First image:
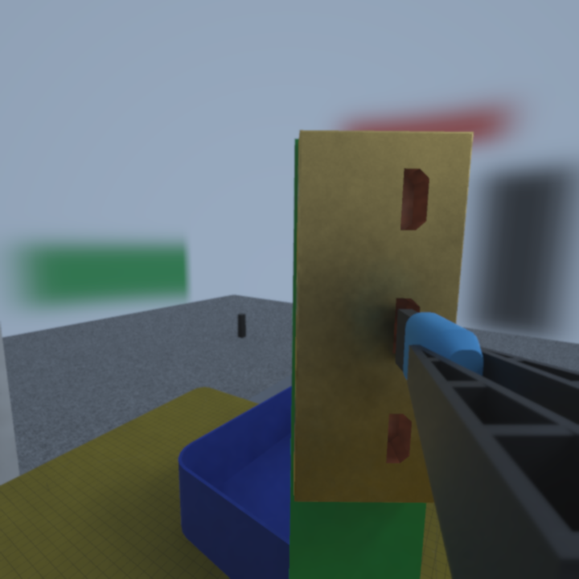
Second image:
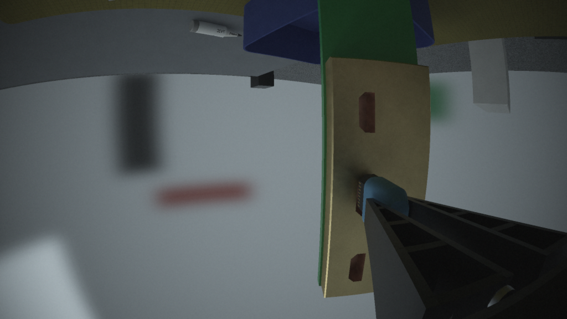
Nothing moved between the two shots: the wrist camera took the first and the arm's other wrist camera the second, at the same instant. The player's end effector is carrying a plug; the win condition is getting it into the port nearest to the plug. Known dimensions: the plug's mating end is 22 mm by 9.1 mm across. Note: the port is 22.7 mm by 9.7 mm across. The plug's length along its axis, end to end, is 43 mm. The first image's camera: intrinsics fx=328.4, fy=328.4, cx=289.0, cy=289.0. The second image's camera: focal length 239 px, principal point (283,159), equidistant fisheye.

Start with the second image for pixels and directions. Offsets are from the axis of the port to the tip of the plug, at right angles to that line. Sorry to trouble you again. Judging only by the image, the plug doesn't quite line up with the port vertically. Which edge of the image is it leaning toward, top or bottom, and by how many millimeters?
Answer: Top, 4 mm
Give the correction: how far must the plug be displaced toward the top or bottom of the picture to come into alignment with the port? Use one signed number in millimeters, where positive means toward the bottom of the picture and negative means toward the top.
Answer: +4 mm
